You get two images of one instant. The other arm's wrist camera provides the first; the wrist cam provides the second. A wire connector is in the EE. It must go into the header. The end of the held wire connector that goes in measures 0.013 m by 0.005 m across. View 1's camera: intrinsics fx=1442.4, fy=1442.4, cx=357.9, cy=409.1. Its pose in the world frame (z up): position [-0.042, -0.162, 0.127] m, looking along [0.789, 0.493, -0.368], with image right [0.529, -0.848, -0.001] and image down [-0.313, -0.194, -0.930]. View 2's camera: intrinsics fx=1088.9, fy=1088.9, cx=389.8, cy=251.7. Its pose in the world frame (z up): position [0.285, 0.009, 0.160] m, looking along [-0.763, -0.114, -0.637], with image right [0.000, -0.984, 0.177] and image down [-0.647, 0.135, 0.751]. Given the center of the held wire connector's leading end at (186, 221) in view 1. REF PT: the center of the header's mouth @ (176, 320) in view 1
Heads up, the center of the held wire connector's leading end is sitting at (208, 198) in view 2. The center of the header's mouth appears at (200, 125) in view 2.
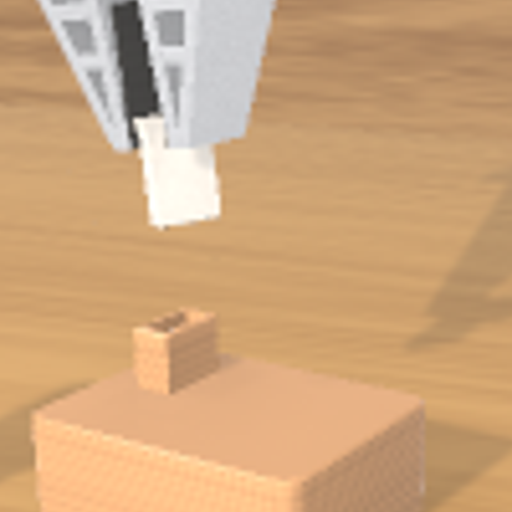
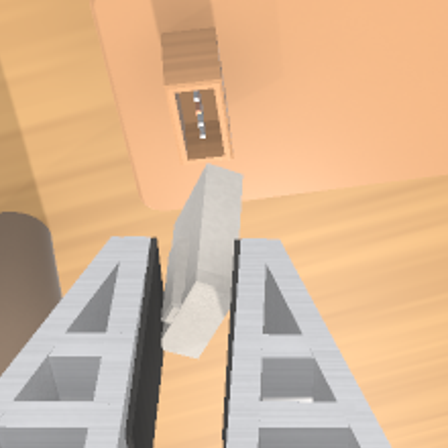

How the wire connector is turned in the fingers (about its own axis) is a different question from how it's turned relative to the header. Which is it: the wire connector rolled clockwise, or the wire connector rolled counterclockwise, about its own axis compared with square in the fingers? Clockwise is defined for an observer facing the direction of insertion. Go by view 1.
clockwise

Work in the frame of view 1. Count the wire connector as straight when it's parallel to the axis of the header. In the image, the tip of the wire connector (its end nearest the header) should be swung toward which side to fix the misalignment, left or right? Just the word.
left

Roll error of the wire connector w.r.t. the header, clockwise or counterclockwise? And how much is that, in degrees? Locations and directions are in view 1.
27.5° clockwise

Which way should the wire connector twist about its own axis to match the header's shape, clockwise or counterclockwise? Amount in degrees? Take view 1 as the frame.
27.5° counterclockwise

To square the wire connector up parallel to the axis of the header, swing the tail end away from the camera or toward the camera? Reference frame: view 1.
toward

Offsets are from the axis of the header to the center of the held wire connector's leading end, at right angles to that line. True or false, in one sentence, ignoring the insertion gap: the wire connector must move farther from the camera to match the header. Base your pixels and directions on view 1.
False, it must not move farther from the camera.

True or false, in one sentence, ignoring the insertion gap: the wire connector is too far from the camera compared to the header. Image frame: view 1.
True, it is too far from the camera.

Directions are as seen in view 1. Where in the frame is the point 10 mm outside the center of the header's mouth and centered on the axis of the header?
(173, 272)

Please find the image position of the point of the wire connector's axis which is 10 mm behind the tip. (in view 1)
(179, 171)

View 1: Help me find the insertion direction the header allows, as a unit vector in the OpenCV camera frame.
[0.00, 0.93, 0.37]

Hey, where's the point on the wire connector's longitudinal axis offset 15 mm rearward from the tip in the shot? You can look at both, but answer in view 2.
(200, 283)

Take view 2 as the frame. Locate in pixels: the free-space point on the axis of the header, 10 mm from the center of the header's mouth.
(205, 172)

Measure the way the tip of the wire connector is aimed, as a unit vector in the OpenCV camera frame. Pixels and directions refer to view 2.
[-0.05, -0.75, 0.66]

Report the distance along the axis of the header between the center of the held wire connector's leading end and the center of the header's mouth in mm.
19.5 mm

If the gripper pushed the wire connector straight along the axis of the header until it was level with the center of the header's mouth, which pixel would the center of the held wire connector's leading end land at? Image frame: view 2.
(198, 102)

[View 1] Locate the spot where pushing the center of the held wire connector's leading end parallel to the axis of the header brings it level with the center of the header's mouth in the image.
(191, 315)
